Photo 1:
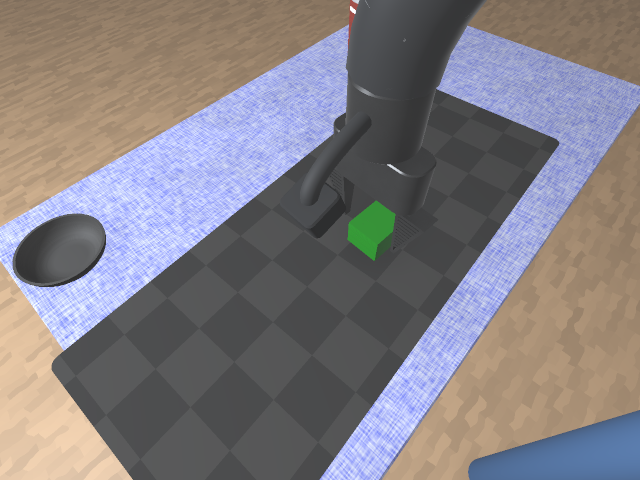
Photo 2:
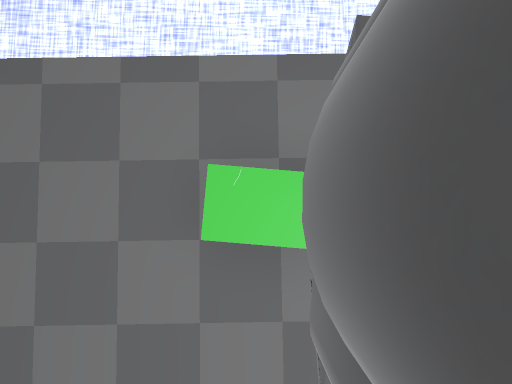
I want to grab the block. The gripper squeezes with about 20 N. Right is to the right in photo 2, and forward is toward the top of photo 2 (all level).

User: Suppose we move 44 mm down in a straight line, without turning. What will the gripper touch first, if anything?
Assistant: The table
